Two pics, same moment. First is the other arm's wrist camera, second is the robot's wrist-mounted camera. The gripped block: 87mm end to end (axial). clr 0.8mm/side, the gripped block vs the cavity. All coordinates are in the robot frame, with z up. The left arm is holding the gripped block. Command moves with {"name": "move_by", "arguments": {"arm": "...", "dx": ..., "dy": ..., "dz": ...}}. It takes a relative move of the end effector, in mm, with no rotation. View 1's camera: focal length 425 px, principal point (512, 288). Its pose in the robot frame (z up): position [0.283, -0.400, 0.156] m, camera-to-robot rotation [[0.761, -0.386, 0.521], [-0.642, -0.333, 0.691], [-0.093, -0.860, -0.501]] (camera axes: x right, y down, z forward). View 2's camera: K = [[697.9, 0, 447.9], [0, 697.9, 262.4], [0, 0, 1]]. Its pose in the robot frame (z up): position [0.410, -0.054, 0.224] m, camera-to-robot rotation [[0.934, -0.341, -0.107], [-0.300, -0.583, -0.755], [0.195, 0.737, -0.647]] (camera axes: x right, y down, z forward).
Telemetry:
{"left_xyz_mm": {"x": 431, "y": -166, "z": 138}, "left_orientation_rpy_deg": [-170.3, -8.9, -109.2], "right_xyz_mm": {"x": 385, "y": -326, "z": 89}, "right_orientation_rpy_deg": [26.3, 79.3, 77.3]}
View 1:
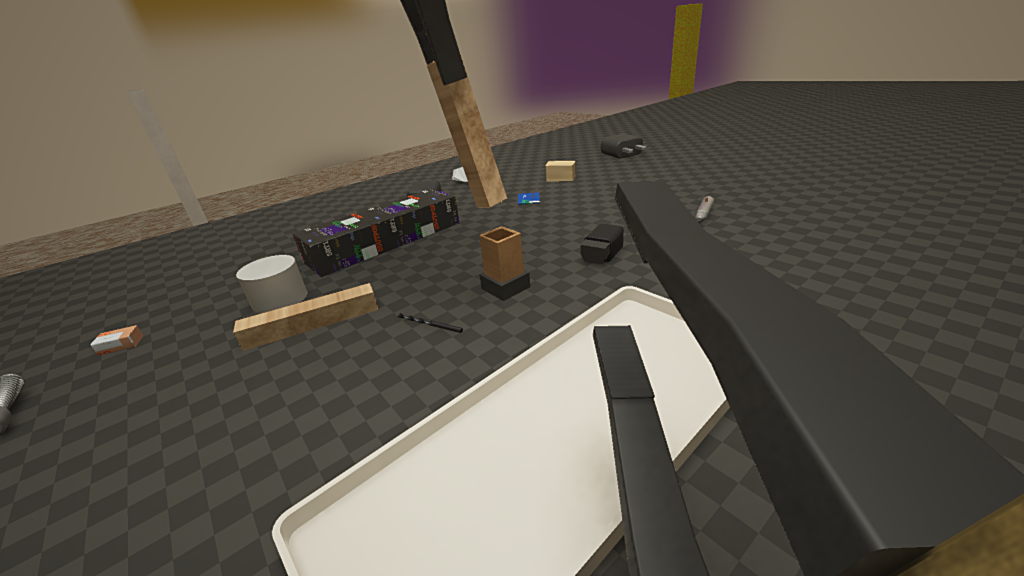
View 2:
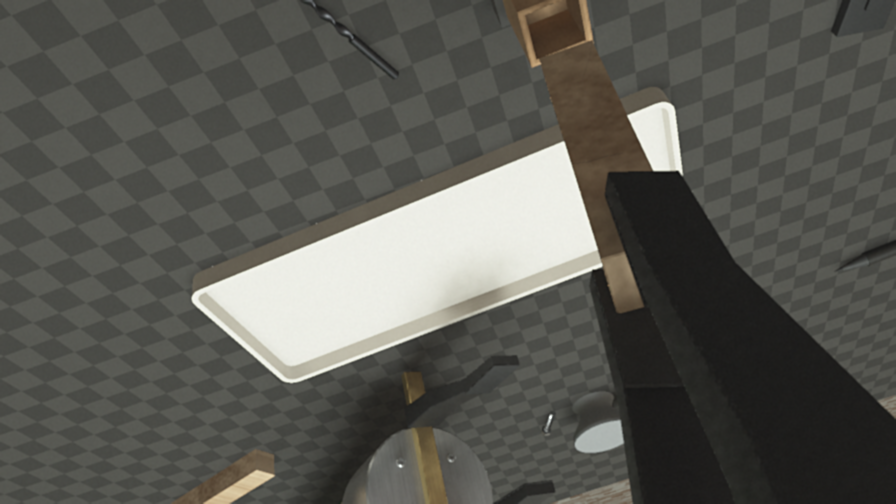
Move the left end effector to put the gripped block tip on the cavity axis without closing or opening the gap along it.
{"name": "move_by", "arguments": {"arm": "left", "dx": 3, "dy": -1, "dz": 0}}
